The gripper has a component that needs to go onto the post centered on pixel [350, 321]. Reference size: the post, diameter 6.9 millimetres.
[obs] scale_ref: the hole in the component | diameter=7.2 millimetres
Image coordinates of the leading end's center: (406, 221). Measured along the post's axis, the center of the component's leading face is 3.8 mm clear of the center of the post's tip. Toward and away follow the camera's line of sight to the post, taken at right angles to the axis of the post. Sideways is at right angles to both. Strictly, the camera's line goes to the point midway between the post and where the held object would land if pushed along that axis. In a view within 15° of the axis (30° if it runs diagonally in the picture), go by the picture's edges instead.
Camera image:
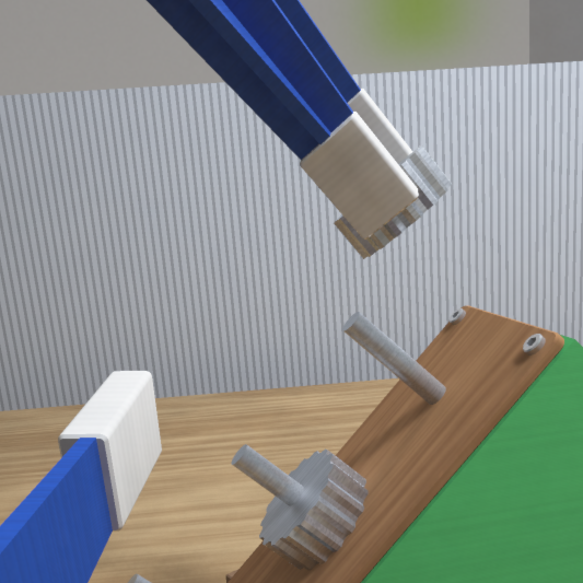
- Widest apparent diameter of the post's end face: 25 px
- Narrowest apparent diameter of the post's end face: 6 px
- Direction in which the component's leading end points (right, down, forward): [0.65, 0.73, 0.19]
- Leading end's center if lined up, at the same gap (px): (340, 312)
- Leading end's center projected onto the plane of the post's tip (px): (415, 230)

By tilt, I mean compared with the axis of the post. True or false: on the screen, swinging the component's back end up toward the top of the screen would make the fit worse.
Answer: True

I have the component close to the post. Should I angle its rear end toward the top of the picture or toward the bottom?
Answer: Bottom

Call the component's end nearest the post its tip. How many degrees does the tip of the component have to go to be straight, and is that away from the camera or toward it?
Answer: 7°, away from the camera

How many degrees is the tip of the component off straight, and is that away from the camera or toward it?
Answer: 7°, toward the camera

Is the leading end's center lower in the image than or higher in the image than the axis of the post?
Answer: Higher

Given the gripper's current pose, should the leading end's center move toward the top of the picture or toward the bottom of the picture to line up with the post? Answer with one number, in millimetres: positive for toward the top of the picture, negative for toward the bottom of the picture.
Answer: -31

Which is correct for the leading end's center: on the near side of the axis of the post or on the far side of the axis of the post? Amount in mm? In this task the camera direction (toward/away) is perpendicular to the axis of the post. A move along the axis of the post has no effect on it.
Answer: Far side, 14 mm
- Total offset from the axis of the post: 34 mm
